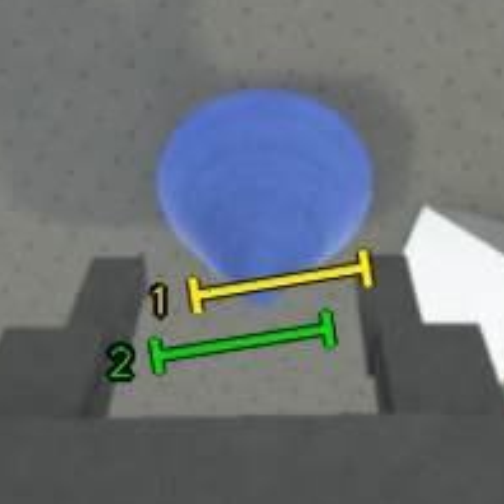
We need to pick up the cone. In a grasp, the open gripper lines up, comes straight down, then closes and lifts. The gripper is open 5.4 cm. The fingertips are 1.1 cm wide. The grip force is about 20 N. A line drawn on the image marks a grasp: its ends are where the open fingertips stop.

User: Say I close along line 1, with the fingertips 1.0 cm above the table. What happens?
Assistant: A finger catches its edge, and pushes it aside.
